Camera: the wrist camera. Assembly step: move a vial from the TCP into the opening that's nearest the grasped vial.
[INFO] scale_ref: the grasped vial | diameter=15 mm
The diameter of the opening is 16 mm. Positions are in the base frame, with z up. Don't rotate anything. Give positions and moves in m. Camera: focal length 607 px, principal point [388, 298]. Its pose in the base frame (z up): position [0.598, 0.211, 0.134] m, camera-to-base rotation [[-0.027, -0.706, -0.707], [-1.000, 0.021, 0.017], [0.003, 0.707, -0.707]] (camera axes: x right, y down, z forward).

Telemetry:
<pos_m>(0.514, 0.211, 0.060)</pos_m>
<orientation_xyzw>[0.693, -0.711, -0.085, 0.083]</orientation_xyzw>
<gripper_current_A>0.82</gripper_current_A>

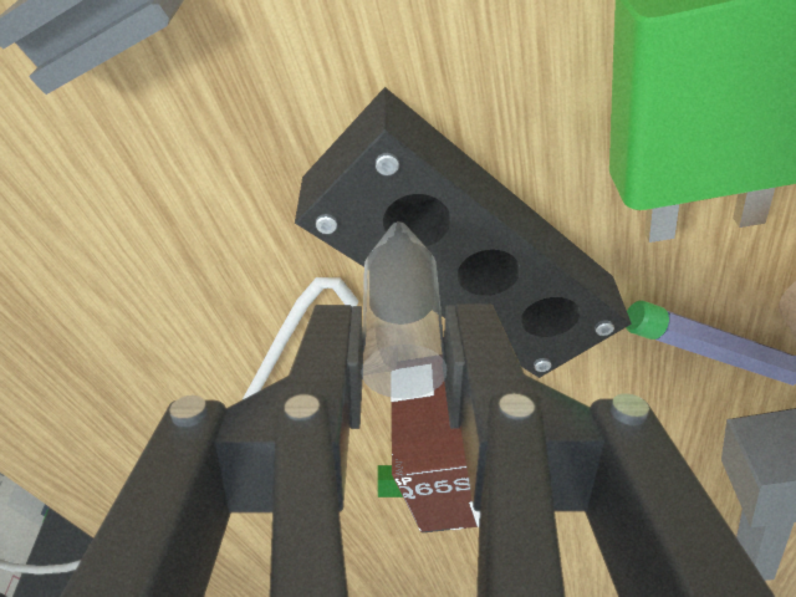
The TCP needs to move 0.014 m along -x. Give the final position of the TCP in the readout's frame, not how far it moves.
(0.500, 0.211, 0.060)

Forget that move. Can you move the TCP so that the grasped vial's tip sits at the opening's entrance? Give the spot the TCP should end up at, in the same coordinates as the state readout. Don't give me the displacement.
(0.510, 0.207, 0.053)
